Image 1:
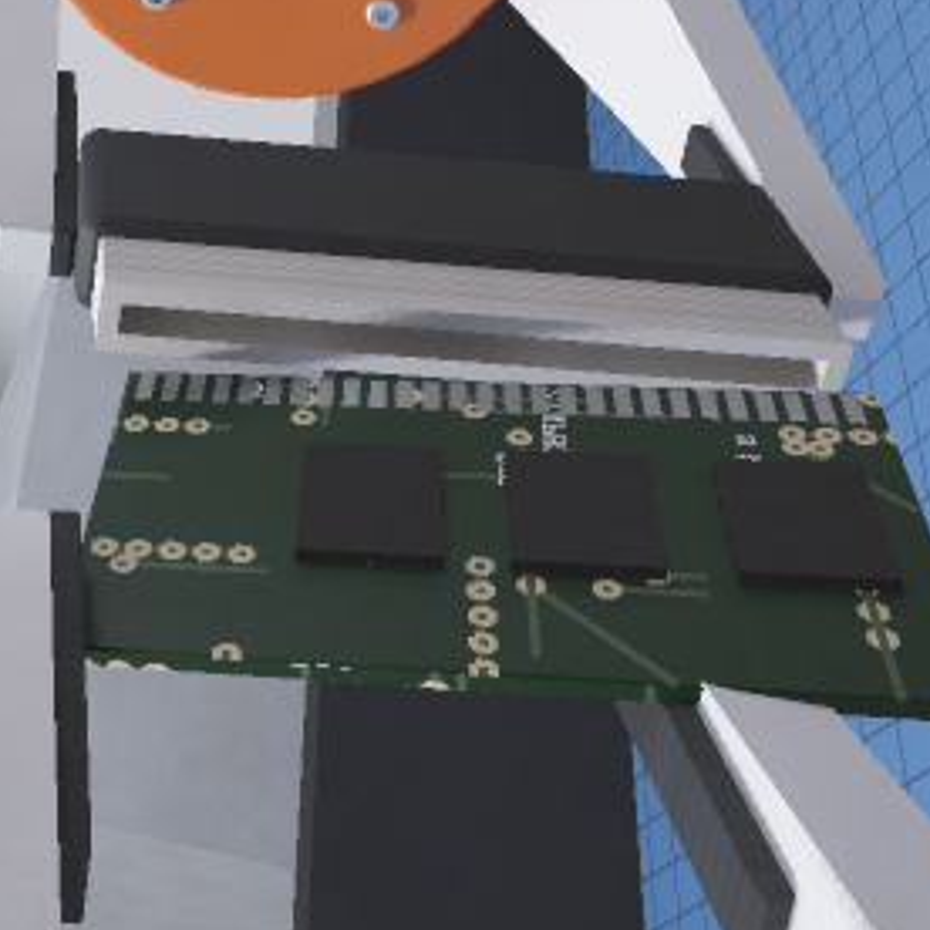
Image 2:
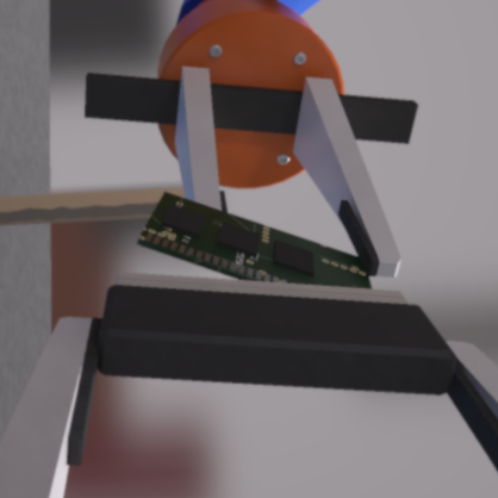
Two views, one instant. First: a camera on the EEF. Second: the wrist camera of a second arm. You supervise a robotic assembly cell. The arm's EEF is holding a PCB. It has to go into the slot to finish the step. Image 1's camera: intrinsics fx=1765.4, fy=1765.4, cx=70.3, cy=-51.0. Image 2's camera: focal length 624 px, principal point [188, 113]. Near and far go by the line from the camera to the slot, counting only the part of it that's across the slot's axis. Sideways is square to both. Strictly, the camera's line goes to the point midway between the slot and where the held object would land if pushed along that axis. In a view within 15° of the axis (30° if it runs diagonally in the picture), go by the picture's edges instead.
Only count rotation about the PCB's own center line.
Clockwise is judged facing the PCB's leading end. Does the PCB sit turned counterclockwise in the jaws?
No
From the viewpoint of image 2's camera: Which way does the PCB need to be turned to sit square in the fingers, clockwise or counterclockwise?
Counterclockwise
